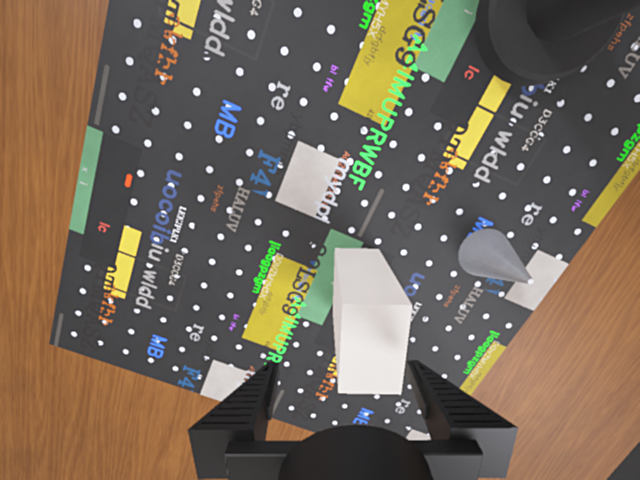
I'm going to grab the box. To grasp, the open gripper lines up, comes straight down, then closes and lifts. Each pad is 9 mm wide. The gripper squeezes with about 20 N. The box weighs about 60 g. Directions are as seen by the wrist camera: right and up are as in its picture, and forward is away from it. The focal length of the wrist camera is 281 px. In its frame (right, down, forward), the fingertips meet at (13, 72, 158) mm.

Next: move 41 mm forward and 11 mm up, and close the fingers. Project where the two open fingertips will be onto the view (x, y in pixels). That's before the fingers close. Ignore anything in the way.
(287, 325) and (387, 324)

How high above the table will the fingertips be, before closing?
66 mm

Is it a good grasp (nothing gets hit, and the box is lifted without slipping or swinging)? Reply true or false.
false
